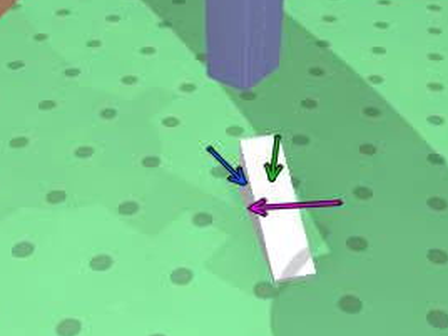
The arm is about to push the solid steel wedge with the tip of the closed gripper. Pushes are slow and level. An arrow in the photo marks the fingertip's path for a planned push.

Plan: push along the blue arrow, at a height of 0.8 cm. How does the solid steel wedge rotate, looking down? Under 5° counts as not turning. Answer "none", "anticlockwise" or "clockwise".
none
